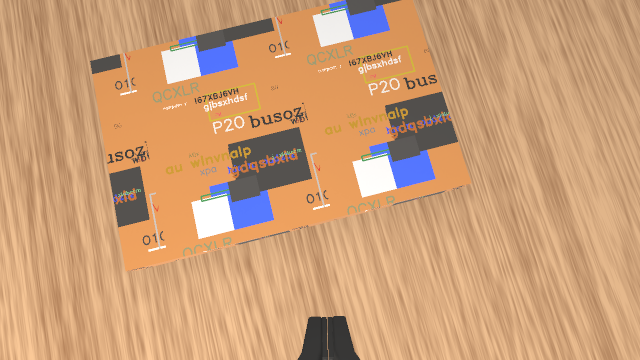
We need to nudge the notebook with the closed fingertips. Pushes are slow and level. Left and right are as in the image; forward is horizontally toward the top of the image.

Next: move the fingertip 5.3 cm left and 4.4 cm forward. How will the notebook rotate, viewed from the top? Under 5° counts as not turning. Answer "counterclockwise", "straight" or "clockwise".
clockwise

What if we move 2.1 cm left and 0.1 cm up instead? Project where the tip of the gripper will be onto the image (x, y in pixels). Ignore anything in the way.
(271, 333)
